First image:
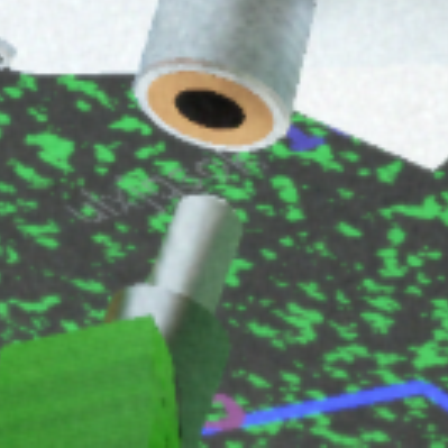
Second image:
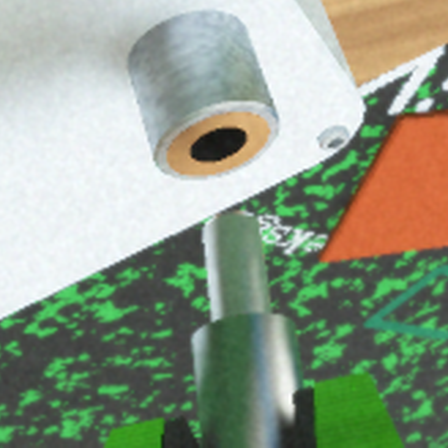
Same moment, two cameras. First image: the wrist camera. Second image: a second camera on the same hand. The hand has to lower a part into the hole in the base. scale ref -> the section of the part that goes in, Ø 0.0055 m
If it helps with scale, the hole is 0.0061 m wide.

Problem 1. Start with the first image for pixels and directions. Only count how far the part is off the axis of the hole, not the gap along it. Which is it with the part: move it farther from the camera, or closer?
Move it farther from the camera, 1.8 mm.

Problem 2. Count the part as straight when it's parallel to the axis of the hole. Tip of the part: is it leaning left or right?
Right.

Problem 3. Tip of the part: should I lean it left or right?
Left.

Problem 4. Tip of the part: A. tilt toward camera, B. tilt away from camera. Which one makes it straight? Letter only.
A

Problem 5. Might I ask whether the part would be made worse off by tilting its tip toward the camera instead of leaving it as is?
No
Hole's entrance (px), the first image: [209, 109]
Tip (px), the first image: [213, 211]
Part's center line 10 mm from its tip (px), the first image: [172, 317]
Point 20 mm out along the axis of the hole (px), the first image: [150, 337]
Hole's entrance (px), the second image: [218, 144]
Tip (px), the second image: [230, 218]
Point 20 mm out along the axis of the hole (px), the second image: [277, 327]
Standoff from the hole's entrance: 0.0096 m
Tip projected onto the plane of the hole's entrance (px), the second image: [203, 134]
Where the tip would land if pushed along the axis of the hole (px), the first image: [239, 105]
